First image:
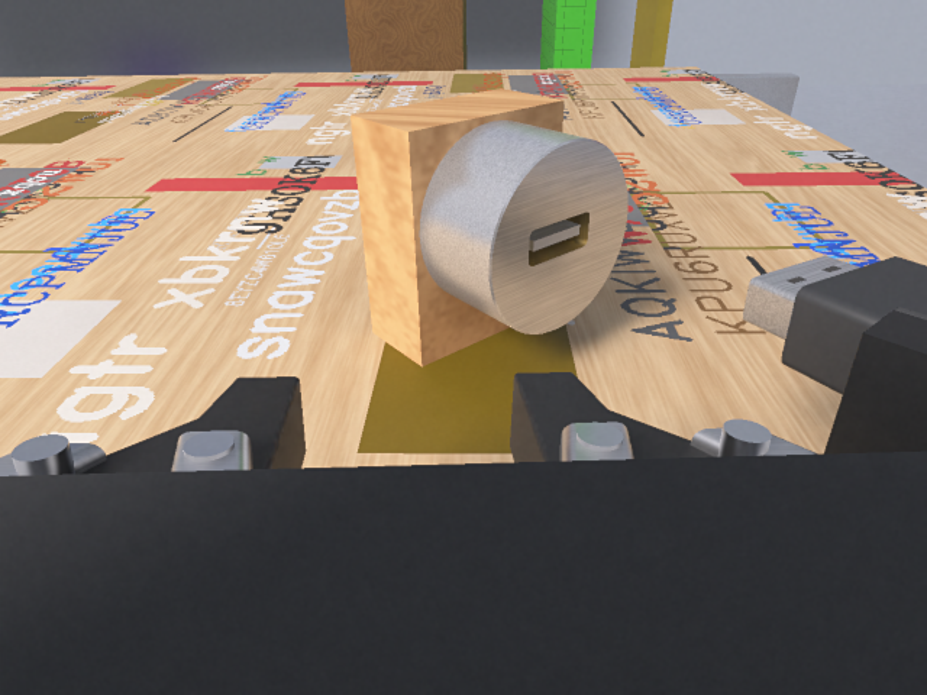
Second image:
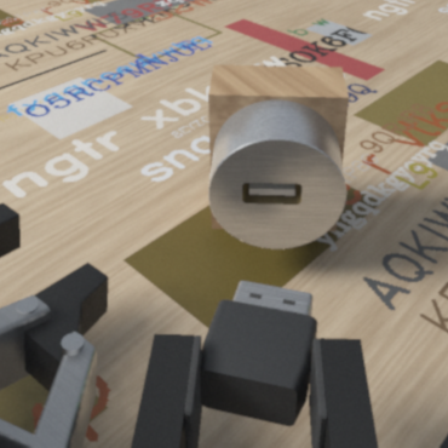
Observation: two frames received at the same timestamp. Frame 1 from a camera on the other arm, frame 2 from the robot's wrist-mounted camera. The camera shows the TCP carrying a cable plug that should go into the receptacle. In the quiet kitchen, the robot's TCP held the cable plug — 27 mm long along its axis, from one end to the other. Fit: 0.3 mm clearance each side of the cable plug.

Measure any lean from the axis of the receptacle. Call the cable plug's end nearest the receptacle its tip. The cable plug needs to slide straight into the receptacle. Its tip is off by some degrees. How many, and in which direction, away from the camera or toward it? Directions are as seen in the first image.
12 degrees, away from the camera.
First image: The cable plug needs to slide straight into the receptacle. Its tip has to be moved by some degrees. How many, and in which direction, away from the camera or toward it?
12 degrees, toward the camera.
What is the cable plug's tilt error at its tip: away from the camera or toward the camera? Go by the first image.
The tip is off by 12° away from the camera.
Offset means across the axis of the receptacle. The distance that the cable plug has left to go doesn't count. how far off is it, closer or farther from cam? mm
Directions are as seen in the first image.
closer, 2.1 mm
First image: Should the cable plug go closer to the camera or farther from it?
Farther
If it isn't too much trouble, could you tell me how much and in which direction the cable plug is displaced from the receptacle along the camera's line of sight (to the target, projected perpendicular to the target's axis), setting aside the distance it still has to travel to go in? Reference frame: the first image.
2.1 mm toward the camera
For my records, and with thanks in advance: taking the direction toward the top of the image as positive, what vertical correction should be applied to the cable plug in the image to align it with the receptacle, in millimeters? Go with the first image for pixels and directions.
-5.3 mm
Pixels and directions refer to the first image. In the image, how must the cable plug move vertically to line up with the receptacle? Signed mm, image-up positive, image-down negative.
-5.3 mm
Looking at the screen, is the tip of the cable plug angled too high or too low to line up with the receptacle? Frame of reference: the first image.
Too high
